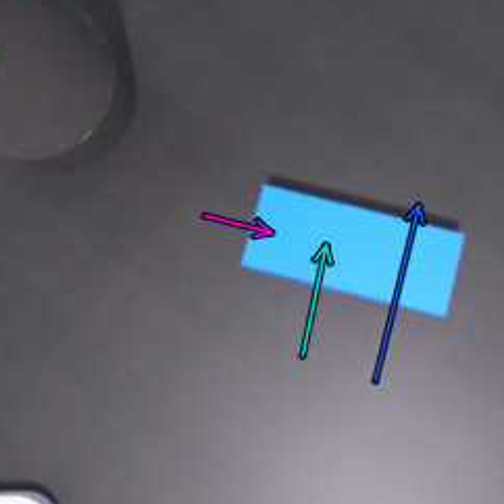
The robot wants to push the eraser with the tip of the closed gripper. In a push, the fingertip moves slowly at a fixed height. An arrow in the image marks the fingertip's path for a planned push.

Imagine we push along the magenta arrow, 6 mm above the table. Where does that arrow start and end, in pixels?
From (204, 215) to (271, 232)

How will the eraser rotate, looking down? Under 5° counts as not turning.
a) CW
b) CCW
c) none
c
